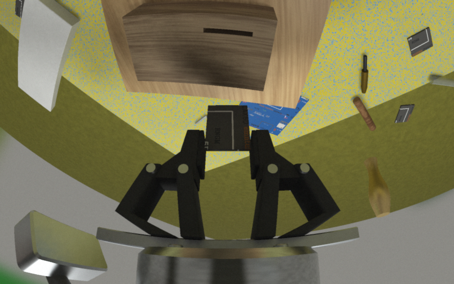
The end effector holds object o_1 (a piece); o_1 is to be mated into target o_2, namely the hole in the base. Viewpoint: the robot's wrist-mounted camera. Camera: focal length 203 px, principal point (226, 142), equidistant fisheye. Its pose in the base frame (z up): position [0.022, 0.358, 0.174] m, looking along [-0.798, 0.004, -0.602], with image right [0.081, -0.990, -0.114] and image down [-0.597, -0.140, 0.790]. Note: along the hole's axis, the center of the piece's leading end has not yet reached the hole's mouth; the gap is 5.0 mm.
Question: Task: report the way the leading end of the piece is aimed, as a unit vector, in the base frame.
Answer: [0.04, 0.12, -0.99]
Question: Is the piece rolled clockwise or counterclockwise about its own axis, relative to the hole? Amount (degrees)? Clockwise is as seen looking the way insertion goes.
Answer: counterclockwise, 3°
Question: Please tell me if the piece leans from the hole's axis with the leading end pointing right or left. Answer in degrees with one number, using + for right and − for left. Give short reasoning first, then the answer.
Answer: Leading end at (227, 106)
30 mm back along its center line: (227, 147)
If it were straight, that would be at (221, 145)
The difference has a component of 6.9 px right
At about 1.92 px/mm, that's 6.9 / 1.92 = 3.6 mm
Its rear end leans asin(3.6 / 30) = 7° that way, so its leading end points left
So: -7
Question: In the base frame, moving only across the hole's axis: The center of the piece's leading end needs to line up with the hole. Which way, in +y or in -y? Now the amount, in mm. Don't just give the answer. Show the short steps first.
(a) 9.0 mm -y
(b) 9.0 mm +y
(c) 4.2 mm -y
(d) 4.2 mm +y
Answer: Move right ≈ -8.3 mm, along [-0.09, -1.00, 0.00]
Move away from the camera ≈ -45.4 mm, along [-1.00, 0.09, 0.00]
y: -8.3 × -1.0 + -45.4 × 0.09 = 4.2 mm
So: d
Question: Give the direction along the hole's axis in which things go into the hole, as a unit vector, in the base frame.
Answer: [0.00, 0.00, -1.00]
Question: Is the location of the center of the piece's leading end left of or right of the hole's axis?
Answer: right
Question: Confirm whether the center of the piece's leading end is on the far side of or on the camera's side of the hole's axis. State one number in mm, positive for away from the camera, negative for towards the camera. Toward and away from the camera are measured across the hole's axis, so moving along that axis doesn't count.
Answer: 45.4
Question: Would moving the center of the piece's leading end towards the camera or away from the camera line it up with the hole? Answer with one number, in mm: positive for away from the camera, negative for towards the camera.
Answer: -45.4
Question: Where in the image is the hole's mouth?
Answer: (227, 31)
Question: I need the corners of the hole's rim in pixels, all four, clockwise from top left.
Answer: (203, 27), (252, 32), (252, 36), (203, 32)
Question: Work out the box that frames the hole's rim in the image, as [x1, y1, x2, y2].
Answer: [203, 27, 252, 36]
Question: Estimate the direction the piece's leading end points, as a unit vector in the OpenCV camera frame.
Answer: [0.00, -0.82, 0.57]
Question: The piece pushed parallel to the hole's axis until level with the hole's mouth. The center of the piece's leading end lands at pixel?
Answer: (228, 100)
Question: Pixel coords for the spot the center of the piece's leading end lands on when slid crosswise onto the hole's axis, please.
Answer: (226, 35)
